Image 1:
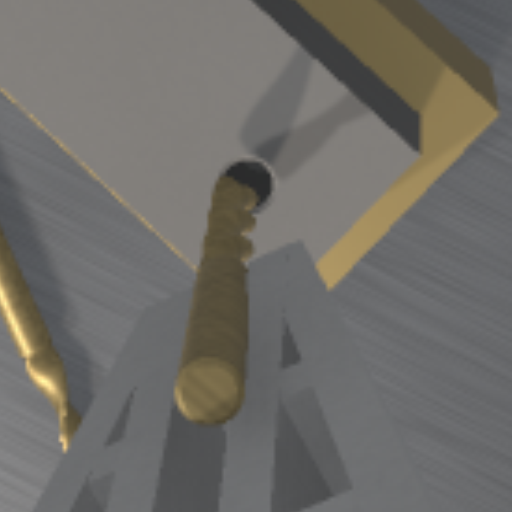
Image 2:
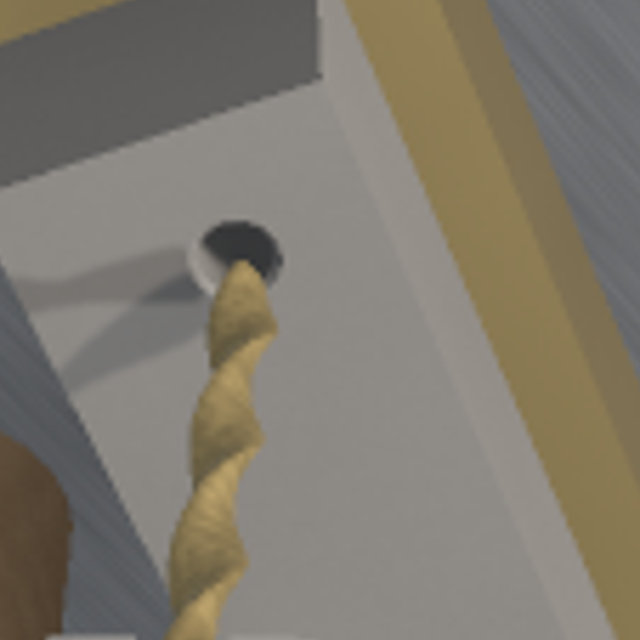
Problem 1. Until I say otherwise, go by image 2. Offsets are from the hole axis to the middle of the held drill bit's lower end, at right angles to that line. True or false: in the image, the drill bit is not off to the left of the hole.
True
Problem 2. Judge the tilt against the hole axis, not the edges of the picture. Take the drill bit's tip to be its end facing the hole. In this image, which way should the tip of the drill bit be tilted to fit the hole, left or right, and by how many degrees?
Left, 5.0 degrees
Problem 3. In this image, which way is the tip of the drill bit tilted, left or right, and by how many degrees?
Right, 5.0 degrees
